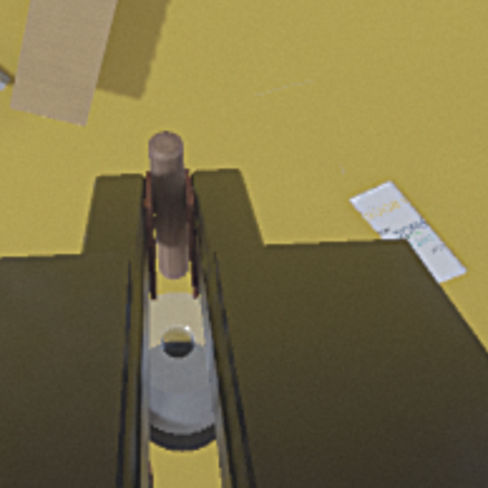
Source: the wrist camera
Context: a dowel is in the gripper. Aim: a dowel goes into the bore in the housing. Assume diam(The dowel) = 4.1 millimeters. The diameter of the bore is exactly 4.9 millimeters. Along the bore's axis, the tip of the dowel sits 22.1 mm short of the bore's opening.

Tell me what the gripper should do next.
It's lined up and straight, so guide it straight in.

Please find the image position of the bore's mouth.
[178, 341]

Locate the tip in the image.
[173, 268]

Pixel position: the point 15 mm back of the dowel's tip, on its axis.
[170, 209]

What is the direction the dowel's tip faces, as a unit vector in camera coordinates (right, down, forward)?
[0.10, 0.59, 0.80]

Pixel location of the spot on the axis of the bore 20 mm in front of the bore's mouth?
[174, 276]

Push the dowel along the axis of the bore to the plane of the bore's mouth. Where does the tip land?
[178, 340]

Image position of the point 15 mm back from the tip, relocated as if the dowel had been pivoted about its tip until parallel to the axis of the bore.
[170, 209]
